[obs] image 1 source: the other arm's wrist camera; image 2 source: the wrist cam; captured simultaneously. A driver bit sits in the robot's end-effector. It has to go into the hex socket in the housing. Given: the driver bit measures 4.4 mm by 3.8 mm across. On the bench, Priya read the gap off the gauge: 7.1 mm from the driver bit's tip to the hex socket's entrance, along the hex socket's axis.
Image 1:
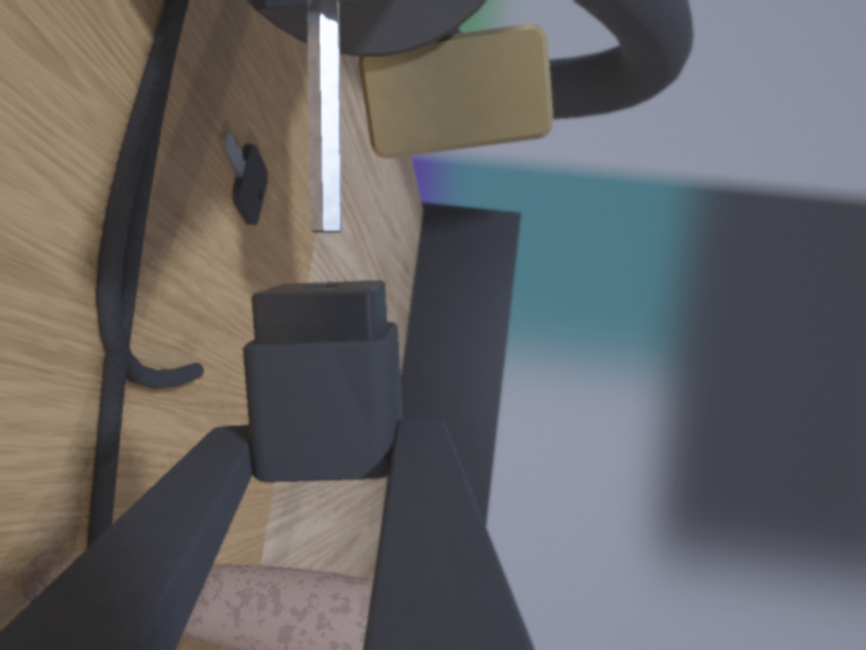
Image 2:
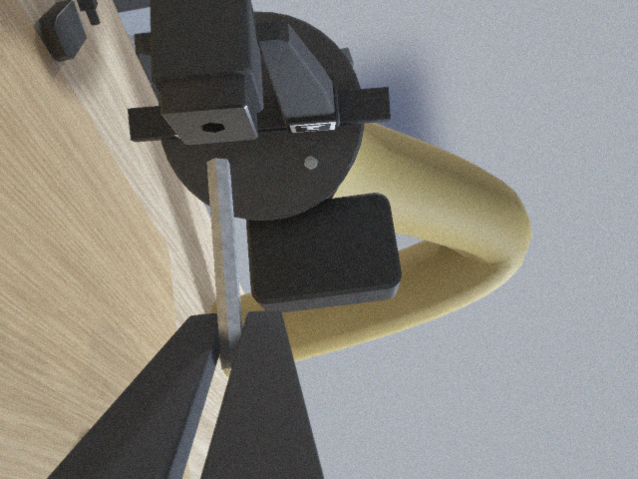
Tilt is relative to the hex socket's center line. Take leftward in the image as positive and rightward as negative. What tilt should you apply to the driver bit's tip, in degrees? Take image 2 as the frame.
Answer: -2°
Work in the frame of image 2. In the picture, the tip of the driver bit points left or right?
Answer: left
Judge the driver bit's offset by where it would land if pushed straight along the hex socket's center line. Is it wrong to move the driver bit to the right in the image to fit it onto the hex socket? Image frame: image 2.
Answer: Yes
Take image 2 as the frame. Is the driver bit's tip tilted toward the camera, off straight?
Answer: No.
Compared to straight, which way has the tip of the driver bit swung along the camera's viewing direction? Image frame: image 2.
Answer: Away from the camera
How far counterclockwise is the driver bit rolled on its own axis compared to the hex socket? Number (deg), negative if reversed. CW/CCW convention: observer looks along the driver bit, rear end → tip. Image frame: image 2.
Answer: 1
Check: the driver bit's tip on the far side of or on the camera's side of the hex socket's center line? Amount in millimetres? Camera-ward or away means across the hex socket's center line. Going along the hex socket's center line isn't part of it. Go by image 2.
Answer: 0.8 mm to the camera's side
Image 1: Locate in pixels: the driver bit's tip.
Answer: (326, 232)
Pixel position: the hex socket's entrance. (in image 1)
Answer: (322, 286)
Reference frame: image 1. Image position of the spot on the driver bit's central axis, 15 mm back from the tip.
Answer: (325, 118)
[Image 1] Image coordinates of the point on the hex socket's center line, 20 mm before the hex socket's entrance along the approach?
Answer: (312, 134)
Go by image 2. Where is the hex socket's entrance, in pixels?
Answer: (212, 127)
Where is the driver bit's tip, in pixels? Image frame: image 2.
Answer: (218, 161)
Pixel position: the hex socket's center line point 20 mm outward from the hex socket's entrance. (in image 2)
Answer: (217, 228)
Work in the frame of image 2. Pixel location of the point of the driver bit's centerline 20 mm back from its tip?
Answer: (226, 264)
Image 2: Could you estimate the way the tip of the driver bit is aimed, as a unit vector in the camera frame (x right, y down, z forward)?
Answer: [-0.12, -0.97, 0.23]
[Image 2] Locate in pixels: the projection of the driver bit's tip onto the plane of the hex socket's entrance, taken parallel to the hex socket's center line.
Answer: (216, 125)
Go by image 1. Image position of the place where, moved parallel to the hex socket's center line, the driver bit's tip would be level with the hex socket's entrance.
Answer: (330, 285)
